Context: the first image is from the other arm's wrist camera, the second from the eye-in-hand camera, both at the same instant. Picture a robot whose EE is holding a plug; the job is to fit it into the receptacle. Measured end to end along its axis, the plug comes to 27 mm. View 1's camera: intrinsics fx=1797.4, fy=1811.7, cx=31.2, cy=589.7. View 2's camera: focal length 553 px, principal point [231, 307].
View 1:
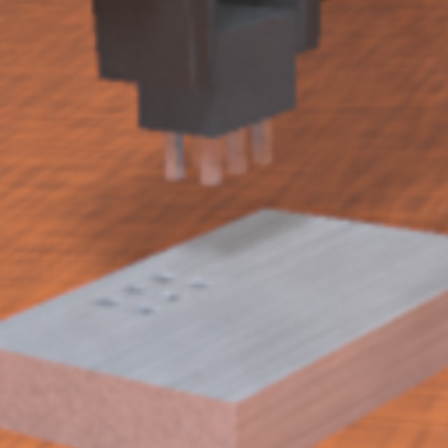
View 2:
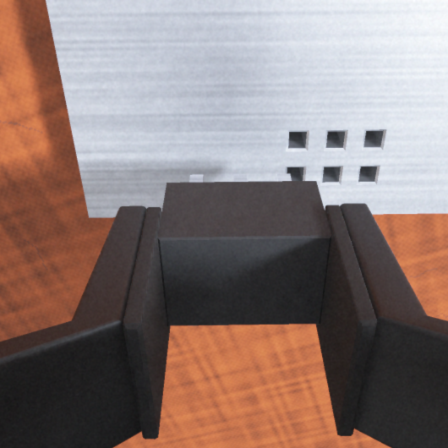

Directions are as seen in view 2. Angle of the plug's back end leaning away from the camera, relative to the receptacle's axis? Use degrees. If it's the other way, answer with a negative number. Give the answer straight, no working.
0
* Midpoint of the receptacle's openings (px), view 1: [153, 292]
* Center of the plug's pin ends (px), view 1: [219, 170]
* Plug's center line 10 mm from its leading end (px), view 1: [217, 114]
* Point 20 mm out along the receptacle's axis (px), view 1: [149, 181]
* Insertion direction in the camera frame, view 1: [0.07, 0.89, 0.45]
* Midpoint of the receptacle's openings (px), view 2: [333, 158]
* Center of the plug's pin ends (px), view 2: [240, 199]
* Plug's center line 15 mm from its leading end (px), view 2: [242, 242]
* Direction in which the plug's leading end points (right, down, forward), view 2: [-0.01, -0.64, 0.77]
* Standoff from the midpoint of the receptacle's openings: 0.017 m
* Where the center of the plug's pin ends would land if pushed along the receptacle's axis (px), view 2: [238, 159]
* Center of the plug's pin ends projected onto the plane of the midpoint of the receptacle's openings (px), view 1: [221, 262]
